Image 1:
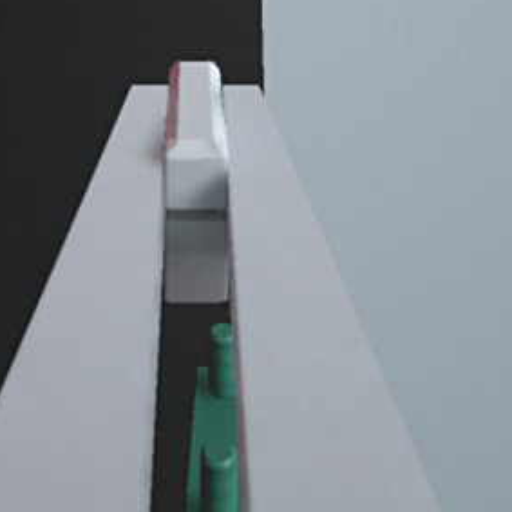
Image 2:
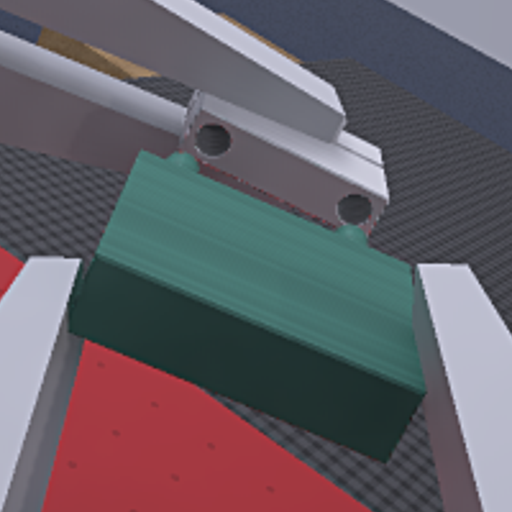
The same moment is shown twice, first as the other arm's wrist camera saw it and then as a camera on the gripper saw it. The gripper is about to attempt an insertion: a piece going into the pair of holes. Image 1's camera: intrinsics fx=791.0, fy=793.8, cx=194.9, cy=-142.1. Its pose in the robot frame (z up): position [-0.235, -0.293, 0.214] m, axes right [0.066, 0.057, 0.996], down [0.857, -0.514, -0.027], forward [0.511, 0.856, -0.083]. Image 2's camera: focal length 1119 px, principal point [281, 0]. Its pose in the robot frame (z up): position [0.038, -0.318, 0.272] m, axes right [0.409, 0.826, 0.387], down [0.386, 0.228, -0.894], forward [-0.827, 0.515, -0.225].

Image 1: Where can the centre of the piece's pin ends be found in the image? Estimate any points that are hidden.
[221, 383]
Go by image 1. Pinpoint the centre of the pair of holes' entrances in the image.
[195, 233]
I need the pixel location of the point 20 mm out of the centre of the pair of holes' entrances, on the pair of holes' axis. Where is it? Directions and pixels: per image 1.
[195, 344]
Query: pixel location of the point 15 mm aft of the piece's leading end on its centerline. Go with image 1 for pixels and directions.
[221, 471]
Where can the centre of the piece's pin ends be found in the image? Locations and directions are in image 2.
[266, 203]
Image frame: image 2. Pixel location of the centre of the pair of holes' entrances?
[284, 175]
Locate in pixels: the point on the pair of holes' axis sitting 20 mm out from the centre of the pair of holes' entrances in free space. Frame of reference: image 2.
[283, 229]
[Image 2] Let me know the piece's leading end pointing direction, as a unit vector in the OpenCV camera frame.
[0.05, -0.26, 0.97]
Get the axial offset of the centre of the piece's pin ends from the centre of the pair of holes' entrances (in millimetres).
23.2
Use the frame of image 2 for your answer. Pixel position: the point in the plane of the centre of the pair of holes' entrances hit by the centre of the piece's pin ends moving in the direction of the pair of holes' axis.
[269, 142]
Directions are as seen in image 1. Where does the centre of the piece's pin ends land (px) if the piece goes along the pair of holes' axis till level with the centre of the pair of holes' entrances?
[221, 250]
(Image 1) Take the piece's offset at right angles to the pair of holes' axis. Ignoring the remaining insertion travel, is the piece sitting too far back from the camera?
No.
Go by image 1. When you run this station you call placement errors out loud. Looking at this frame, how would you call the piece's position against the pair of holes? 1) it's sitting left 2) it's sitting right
2
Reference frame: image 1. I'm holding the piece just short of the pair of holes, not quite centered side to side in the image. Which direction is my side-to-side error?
Rightward.
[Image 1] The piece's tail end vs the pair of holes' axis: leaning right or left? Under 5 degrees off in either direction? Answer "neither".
neither
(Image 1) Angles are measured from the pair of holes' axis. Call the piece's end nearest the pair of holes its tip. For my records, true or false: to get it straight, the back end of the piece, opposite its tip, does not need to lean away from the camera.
False
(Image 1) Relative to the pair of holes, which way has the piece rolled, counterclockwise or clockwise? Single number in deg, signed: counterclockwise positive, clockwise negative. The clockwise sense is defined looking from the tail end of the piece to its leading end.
4
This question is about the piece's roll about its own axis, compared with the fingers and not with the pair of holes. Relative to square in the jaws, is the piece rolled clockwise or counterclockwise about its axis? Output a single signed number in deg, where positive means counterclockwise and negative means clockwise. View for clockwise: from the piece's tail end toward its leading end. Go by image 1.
-22
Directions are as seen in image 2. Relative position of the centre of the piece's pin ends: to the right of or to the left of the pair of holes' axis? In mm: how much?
2.8 mm left
